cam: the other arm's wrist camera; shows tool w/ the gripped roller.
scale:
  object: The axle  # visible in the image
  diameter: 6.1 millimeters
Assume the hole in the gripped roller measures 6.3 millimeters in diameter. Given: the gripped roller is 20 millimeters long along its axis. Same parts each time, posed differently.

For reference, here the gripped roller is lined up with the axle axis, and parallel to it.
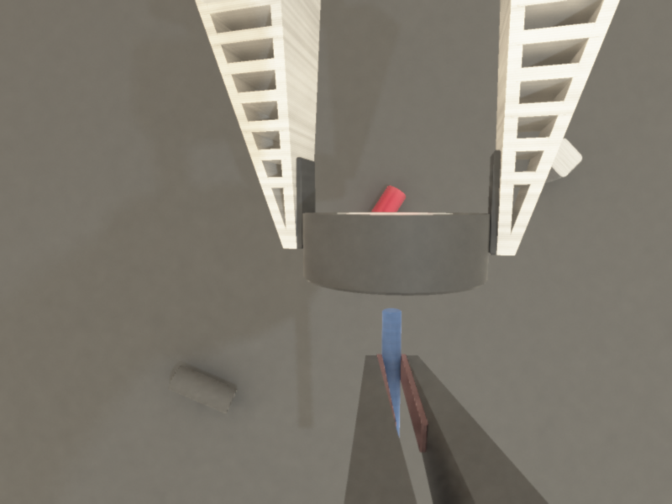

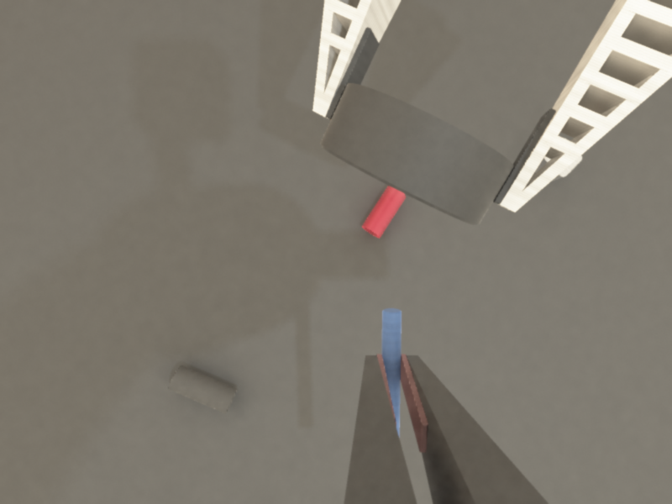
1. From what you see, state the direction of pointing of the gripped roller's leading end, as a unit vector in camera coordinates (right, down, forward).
[-0.44, 0.86, 0.25]

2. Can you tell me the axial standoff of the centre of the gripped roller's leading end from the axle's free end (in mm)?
40 mm
